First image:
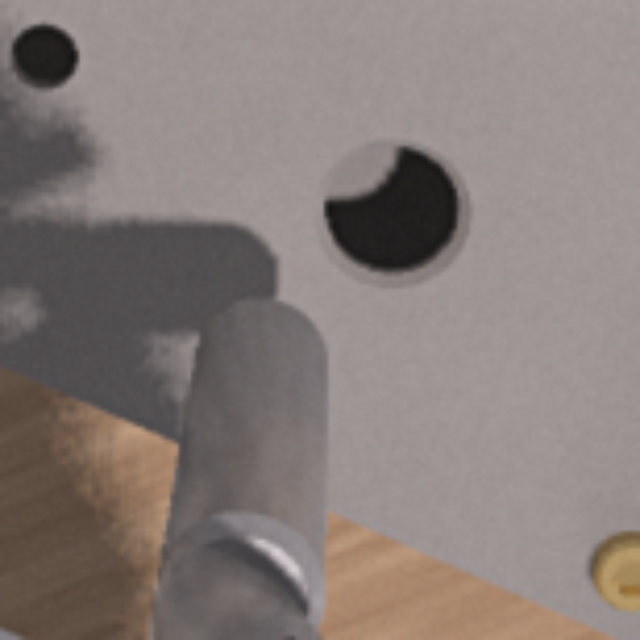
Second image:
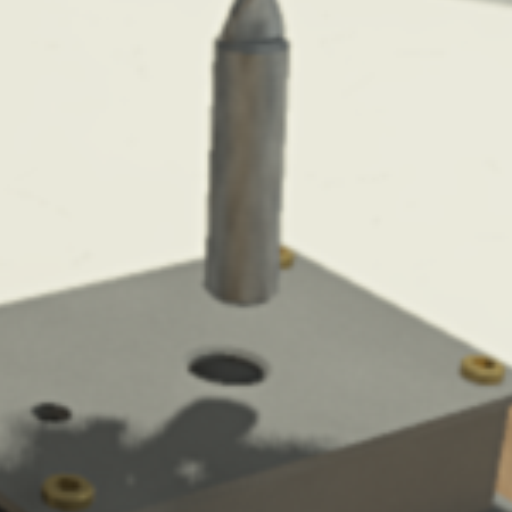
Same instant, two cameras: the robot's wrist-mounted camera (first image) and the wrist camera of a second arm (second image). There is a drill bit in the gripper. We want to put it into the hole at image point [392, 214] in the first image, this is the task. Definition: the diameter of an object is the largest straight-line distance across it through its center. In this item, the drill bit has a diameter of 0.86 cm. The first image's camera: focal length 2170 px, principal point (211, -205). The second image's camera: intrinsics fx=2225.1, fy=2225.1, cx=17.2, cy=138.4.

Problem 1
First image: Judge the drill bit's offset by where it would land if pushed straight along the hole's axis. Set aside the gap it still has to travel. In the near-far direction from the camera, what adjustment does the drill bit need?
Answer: Move it nearer the camera.
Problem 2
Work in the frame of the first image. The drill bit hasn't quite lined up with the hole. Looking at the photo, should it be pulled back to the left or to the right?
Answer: It should be pulled back to the right.
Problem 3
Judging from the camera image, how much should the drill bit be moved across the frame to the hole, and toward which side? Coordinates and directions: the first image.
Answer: 9.3 mm toward the right
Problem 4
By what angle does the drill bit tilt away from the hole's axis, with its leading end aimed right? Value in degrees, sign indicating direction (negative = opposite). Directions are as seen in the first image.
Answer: 1
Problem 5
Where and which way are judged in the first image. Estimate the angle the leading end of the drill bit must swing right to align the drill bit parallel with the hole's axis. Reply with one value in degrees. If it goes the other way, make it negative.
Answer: -1
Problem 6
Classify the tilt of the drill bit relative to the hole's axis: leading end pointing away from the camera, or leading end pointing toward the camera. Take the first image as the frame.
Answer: Away
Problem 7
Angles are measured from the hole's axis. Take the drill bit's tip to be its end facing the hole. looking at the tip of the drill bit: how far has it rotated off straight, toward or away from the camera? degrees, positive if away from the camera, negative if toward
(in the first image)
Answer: +4°
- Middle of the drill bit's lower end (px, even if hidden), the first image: (261, 358)
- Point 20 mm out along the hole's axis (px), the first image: (410, 340)
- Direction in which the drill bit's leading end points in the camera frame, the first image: [0.06, -0.13, 0.99]
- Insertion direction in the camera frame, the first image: [0.03, -0.19, 0.98]
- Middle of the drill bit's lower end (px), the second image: (240, 294)
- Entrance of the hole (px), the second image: (226, 365)
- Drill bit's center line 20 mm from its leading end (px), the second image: (248, 131)
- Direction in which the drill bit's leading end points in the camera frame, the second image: [-0.01, 0.94, 0.34]
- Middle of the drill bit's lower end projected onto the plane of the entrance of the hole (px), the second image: (227, 402)
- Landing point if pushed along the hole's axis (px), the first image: (262, 269)
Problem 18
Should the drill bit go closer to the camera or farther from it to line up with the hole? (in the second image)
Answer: Farther
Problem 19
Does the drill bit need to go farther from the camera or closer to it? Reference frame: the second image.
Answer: Farther from the camera, by 9.9 mm.
